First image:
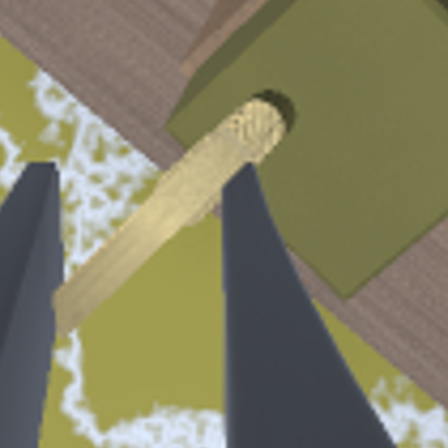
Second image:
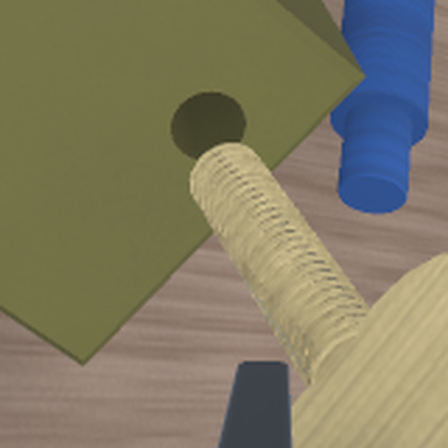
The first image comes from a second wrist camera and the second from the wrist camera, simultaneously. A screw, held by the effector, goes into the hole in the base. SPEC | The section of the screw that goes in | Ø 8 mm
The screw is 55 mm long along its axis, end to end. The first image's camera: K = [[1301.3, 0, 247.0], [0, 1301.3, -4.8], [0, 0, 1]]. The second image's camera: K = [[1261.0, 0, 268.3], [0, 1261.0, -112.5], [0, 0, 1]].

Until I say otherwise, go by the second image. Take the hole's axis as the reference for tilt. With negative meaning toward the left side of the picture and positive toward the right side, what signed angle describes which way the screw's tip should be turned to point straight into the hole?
+11°

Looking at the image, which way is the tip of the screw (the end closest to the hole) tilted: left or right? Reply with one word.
left

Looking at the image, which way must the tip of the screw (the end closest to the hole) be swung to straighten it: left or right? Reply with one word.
right

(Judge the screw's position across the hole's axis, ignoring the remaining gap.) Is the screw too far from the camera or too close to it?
Too far from the camera, by 1.6 mm.

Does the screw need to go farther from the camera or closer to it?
Closer to the camera, by 1.6 mm.

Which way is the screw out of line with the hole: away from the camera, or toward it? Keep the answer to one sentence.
It is out of line away from the camera.

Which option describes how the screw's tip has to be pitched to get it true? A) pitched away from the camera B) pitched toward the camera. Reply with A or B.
A
